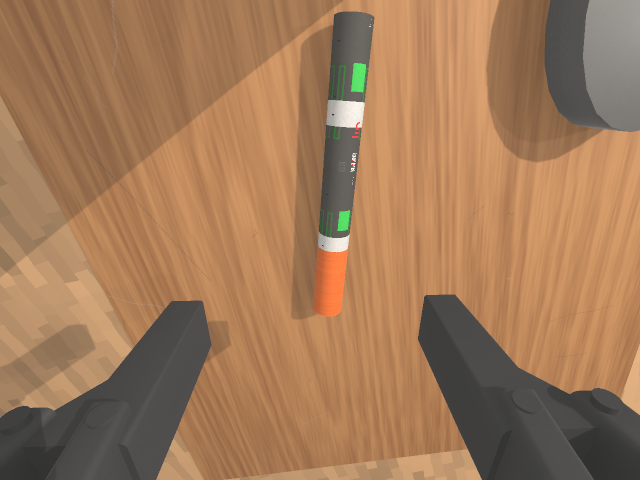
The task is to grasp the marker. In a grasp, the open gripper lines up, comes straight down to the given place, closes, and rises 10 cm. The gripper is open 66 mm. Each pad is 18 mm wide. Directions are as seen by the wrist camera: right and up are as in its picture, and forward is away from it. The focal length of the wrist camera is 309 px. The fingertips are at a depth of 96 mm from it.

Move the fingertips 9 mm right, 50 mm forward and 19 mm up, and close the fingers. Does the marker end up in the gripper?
No.
